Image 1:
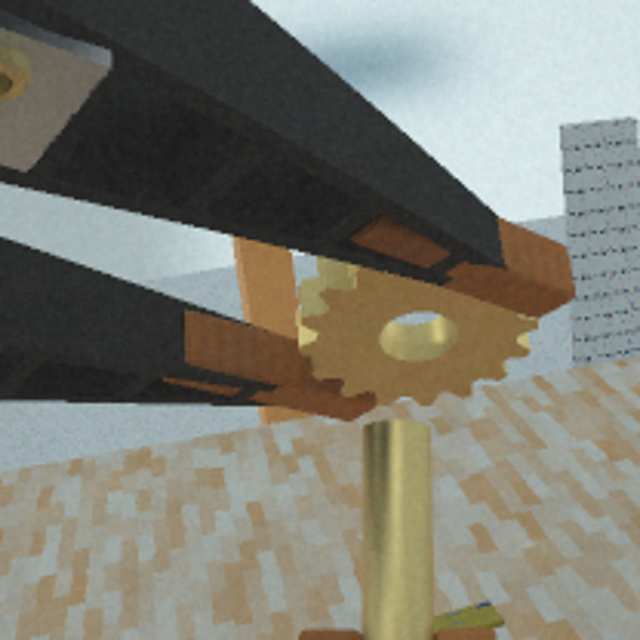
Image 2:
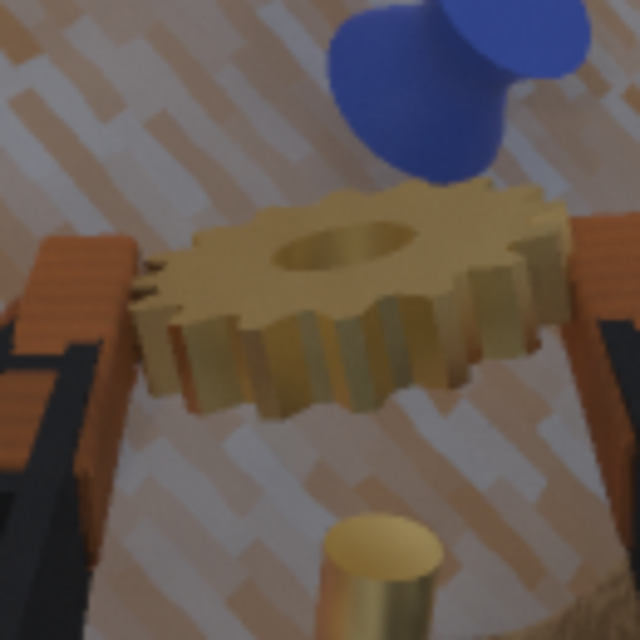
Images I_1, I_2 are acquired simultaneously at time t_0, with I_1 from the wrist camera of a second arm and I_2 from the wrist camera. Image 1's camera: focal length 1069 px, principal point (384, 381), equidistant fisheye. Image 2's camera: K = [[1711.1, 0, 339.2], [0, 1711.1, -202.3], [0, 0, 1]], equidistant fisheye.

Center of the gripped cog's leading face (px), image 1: (418, 337)
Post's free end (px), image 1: (396, 429)
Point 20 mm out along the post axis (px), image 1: (394, 291)
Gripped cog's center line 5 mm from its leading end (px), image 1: (415, 311)
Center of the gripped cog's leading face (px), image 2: (360, 330)
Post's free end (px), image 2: (383, 547)
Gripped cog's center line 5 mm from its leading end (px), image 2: (348, 271)
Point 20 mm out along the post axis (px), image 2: (411, 330)
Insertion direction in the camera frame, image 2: [-0.10, 0.98, 0.18]
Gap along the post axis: 15.8 mm
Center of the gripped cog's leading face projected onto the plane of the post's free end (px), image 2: (341, 494)
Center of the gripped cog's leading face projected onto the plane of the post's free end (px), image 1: (420, 442)
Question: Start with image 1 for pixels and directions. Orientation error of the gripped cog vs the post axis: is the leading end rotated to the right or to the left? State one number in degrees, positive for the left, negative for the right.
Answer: -4
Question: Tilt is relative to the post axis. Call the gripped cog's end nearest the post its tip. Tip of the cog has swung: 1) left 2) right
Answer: 2
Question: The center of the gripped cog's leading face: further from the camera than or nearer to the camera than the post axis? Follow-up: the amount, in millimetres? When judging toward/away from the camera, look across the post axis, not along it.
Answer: Further, 7.3 mm
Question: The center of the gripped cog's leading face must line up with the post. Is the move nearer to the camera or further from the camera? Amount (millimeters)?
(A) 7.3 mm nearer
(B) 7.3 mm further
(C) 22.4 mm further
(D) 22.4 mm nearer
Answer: A
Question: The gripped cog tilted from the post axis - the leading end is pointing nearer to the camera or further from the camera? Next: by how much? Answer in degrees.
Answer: Nearer, 18 degrees
